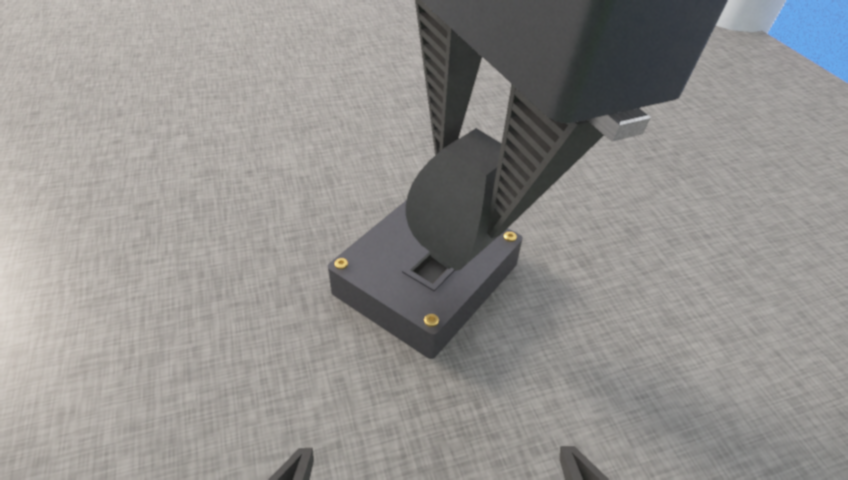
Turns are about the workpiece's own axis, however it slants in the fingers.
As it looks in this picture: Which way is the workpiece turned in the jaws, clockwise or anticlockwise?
Anticlockwise
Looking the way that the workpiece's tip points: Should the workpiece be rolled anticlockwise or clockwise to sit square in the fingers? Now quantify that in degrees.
Clockwise, 23°
